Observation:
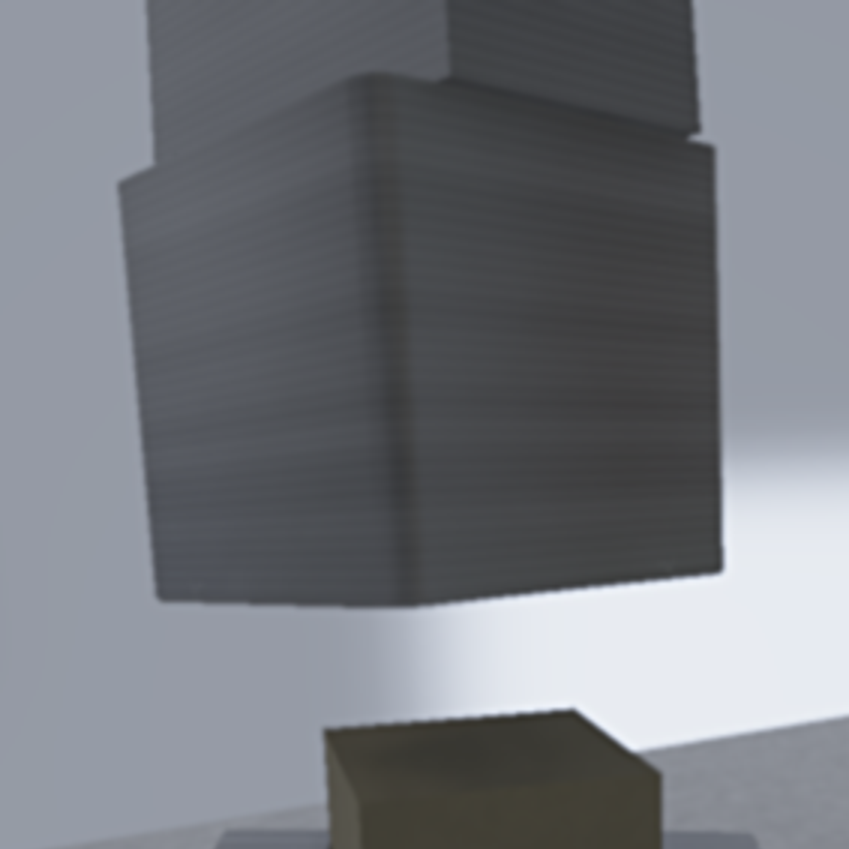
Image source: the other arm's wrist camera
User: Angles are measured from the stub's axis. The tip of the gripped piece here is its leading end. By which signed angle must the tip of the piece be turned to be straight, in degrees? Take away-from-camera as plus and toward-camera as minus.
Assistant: +5.1°
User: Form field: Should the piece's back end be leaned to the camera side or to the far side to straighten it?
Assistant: The back end should be leaned 5.1° to the camera side.
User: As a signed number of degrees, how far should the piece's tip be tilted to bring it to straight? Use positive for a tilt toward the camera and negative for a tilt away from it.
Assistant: -5.1°
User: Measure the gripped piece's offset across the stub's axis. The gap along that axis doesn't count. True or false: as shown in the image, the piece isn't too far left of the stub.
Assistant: False
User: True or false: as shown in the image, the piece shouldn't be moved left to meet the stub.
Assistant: True
